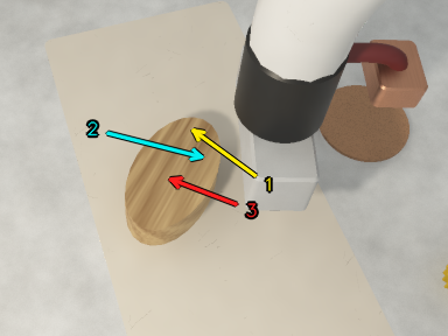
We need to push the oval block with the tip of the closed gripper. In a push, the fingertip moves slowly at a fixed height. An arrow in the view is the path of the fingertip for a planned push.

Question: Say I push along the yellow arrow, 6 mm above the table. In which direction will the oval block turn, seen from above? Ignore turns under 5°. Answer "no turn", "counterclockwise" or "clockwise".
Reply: counterclockwise
